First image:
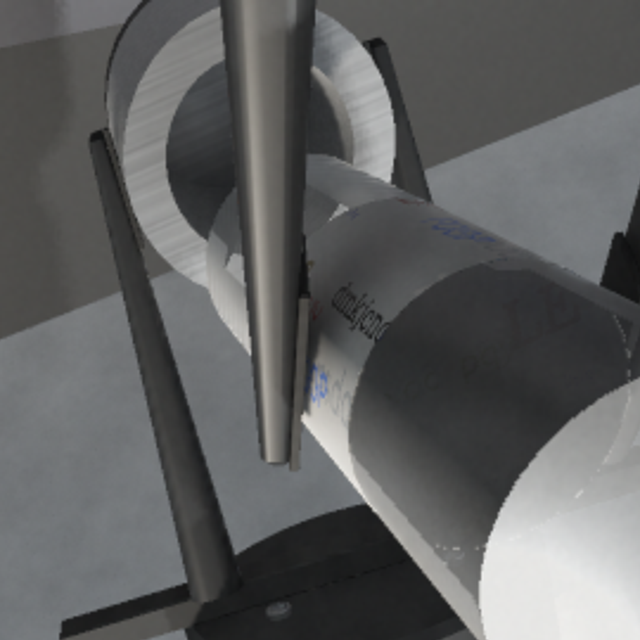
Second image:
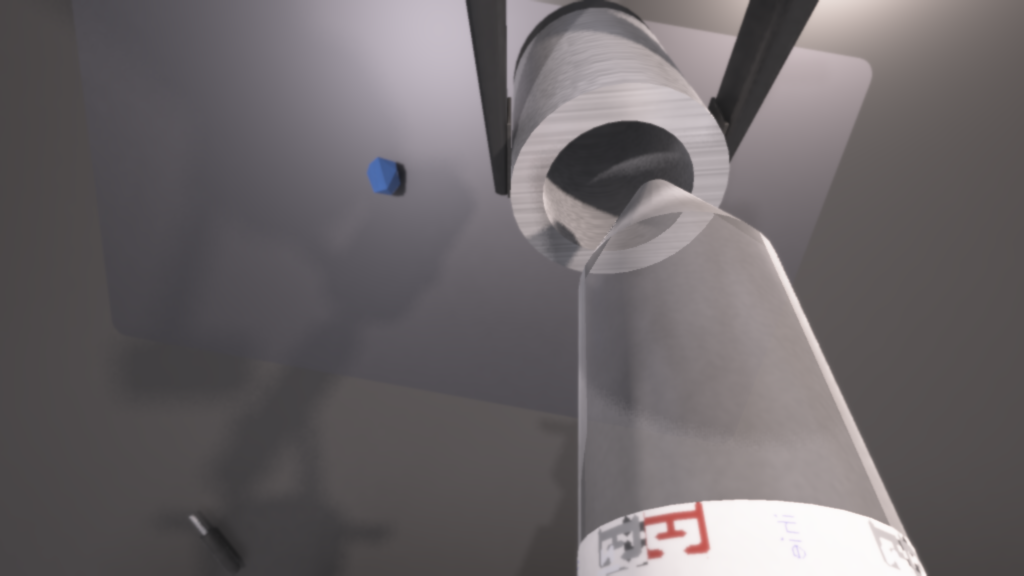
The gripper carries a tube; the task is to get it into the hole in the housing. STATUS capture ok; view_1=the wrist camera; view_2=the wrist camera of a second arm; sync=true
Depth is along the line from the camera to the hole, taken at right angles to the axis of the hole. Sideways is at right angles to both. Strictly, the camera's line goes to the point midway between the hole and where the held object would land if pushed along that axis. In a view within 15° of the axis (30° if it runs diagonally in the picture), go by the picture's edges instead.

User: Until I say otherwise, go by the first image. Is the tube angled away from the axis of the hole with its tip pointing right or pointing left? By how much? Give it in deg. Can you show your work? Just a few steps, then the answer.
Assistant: Tip at (260, 226)
50 mm back along its center line: (363, 310)
If it were straight, that would be at (329, 333)
The difference has a component of 33.9 px right
At about 8.65 px/mm, that's 33.9 / 8.65 = 3.9 mm
Its back end leans asin(3.9 / 50) = 4° that way, so its tip points left
So: Left, 4 degrees
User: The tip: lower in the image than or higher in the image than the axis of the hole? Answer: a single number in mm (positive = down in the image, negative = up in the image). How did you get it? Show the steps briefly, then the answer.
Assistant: Tip at (260, 226), hole at (260, 157)
Gap along the axis ≈ 11.8 mm
Pushed straight in, it lands at (248, 208)
Its miss has a component of 49.8 px down in the image
Scale that way ≈ 6.86 px/mm
Offset = 49.8 / 6.86 = 7.3 mm
So: 7.3
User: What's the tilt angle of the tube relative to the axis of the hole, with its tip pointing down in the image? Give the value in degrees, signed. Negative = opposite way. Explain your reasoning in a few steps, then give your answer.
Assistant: Tip at (260, 226)
50 mm back along its center line: (363, 310)
If it were straight, that would be at (329, 333)
The difference has a component of 21.2 px up in the image
At about 8.84 px/mm, that's 21.2 / 8.84 = 2.4 mm
Its back end leans asin(2.4 / 50) = 3° that way, so its tip points down in the image
So: 3
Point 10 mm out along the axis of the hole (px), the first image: (271, 171)
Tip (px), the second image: (655, 196)
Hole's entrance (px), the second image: (617, 192)
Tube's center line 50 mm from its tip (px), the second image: (714, 483)
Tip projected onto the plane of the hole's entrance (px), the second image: (642, 162)
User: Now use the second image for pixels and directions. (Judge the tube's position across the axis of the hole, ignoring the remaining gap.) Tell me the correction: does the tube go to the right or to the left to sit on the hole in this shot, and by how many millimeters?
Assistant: To the left, 6.1 millimeters
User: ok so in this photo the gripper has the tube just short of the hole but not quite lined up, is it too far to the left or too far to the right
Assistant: too far to the right
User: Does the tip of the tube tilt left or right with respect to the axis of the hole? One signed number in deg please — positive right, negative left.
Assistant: 5
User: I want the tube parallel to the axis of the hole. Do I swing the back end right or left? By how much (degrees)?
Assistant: Right, 5 degrees
